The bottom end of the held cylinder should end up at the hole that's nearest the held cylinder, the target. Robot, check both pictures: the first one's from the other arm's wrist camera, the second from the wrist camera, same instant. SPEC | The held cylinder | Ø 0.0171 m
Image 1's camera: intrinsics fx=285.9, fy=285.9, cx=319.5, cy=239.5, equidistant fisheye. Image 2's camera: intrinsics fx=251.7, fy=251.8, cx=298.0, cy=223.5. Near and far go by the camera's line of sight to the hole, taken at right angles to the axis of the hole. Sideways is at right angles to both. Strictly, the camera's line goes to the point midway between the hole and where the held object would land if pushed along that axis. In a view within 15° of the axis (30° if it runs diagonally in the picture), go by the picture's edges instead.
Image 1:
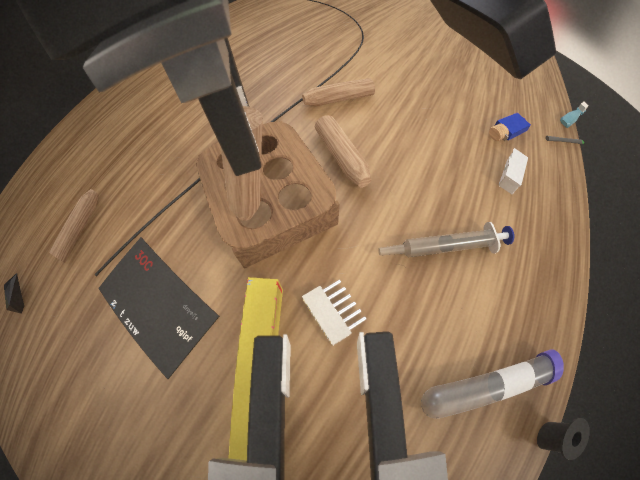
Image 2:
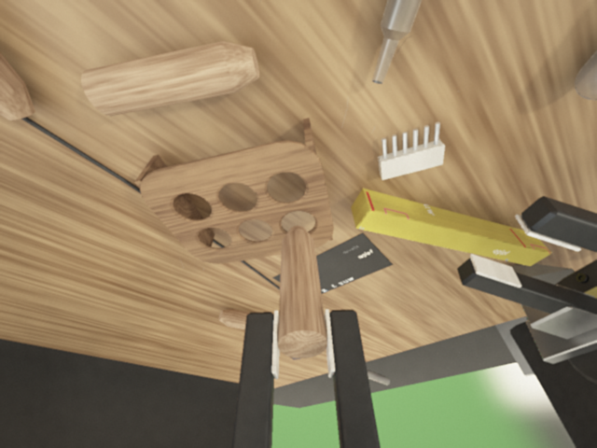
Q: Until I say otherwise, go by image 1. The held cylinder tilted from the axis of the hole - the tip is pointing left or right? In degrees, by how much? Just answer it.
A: 11° left

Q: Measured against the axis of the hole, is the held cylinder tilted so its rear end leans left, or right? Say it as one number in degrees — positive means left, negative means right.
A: -11

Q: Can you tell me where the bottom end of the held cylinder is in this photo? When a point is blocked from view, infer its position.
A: (244, 213)

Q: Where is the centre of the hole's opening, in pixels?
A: (254, 212)

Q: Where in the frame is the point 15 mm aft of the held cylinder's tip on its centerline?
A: (243, 196)

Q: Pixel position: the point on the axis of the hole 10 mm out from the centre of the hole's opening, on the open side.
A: (250, 202)

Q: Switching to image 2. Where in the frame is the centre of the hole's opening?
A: (298, 224)

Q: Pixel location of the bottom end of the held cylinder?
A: (297, 232)

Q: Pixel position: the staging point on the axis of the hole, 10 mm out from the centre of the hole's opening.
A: (298, 238)

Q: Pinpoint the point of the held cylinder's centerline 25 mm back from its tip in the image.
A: (299, 264)

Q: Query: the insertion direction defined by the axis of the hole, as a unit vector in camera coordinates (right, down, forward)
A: [-0.02, -0.71, 0.70]

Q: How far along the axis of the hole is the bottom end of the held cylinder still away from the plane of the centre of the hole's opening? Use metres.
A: 0.0011 m

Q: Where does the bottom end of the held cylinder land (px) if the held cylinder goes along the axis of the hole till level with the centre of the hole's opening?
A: (297, 231)

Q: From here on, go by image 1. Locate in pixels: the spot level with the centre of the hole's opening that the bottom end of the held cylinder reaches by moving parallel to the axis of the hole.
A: (245, 214)
